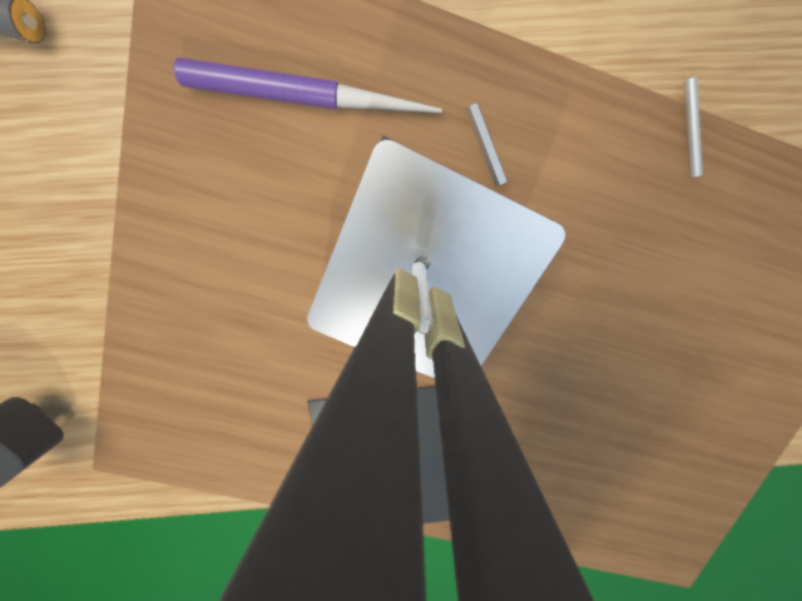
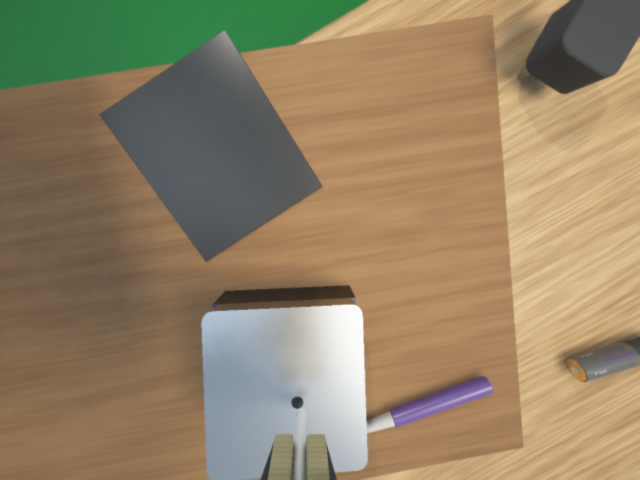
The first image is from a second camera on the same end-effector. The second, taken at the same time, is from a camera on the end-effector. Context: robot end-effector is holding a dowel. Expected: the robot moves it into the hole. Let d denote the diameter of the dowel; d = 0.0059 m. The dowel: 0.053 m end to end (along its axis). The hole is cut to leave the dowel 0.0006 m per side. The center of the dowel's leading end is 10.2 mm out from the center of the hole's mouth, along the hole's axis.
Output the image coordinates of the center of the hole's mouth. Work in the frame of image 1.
(422, 263)
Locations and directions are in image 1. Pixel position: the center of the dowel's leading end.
(418, 268)
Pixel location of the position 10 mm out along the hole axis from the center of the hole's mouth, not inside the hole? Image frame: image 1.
(423, 270)
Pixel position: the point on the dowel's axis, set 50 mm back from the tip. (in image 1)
(423, 321)
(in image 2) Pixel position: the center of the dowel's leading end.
(301, 413)
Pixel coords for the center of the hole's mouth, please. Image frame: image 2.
(297, 402)
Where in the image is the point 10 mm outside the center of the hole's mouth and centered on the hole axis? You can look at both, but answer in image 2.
(296, 413)
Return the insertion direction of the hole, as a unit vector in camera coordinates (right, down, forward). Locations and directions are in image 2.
[-0.05, 0.01, 1.00]
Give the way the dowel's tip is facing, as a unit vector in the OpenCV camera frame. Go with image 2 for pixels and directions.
[-0.05, 0.01, 1.00]
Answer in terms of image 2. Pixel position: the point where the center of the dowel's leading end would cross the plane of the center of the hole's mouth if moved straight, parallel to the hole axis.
(301, 402)
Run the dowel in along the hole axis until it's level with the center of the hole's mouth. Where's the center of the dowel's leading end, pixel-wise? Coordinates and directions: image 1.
(418, 261)
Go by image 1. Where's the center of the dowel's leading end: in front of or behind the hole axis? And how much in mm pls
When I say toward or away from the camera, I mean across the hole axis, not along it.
In front, 1.3 mm
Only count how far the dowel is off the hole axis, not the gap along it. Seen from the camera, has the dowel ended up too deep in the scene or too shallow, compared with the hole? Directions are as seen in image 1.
Too shallow
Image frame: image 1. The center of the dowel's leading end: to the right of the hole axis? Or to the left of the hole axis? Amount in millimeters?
Left, 1.9 mm
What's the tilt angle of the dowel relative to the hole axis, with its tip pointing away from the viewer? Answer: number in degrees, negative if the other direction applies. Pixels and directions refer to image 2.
0
